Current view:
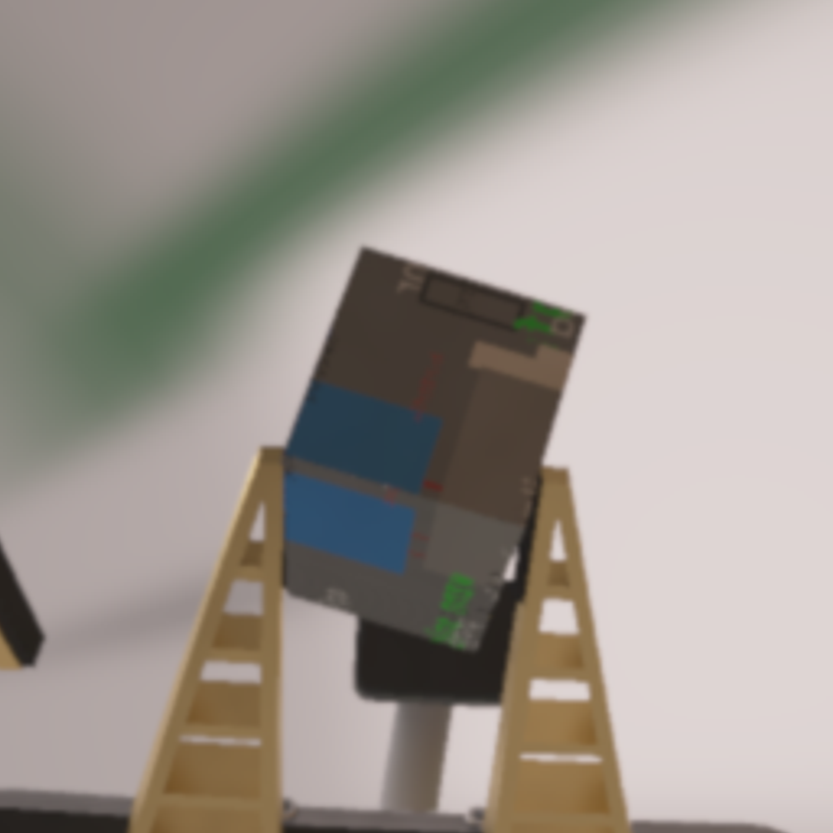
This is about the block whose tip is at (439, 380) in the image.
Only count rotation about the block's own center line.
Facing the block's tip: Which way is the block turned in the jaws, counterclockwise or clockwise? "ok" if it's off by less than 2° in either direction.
Clockwise
